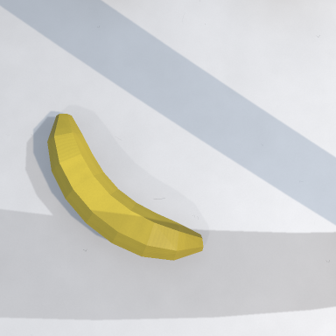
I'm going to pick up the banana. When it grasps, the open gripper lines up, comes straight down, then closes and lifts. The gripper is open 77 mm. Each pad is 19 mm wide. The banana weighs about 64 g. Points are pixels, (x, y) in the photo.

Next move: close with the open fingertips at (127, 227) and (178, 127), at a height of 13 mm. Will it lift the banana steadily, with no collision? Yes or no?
No
